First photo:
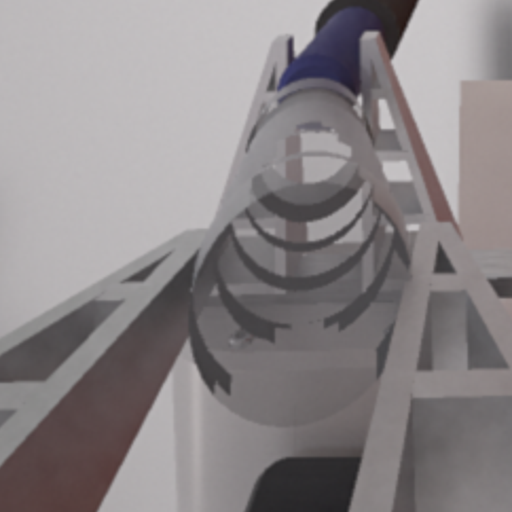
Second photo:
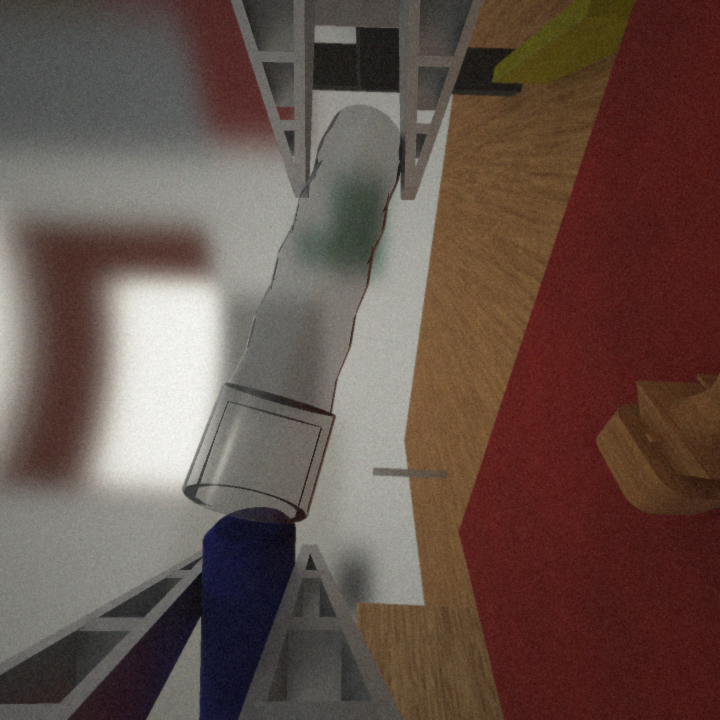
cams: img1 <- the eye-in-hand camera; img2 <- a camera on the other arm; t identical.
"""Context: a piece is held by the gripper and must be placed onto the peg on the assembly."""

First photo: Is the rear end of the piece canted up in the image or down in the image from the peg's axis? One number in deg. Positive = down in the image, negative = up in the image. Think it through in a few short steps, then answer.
Leading end at (311, 134)
50 mm back along its center line: (309, 193)
If it were straight, that would be at (217, 287)
The difference has a component of 81.9 px up in the image
At about 6.89 px/mm, that's 81.9 / 6.89 = 11.9 mm
Its rear end leans asin(11.9 / 50) = 14° that way, so its leading end points down in the image
Answer: -14
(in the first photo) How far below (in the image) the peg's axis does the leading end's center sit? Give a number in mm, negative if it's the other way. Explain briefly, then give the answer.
Leading end at (311, 134), peg at (313, 96)
Gap along the axis ≈ 6.7 mm
Pushed straight on, it lands at (319, 122)
Its miss has a component of 25.1 px down in the image
Scale that way ≈ 4.4 px/mm
Offset = 25.1 / 4.4 = 5.7 mm
Answer: 5.7
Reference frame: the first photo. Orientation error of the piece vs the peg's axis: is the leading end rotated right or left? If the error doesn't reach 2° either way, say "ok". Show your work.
Leading end at (311, 134)
50 mm back along its center line: (309, 193)
If it were straight, that would be at (217, 287)
The difference has a component of 84.6 px right
At about 6.92 px/mm, that's 84.6 / 6.92 = 12.2 mm
Its rear end leans asin(12.2 / 50) = 14° that way, so its leading end points left
Answer: left
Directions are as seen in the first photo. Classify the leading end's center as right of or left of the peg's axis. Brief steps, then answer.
Leading end at (311, 134), peg at (313, 96)
Gap along the axis ≈ 6.7 mm
Pushed straight on, it lands at (319, 122)
Its miss has a component of 5.3 px right
Scale that way ≈ 4.41 px/mm
Offset = 5.3 / 4.41 = 1.2 mm
Answer: right
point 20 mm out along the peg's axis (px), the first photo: (287, 135)
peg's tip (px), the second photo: (251, 522)
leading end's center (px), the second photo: (247, 501)
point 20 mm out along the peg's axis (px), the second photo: (253, 425)
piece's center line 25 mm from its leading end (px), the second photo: (289, 376)
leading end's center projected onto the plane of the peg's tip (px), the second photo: (247, 537)
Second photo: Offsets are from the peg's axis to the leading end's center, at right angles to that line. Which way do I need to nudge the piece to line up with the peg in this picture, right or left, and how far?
Right, 0.8 mm
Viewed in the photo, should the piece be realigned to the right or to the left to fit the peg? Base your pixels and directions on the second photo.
Right
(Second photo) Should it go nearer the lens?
No
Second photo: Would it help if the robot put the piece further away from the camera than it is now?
Yes
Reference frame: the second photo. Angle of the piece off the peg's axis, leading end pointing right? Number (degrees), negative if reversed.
-18
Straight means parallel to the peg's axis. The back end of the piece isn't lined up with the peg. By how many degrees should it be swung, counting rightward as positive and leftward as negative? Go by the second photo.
-18°
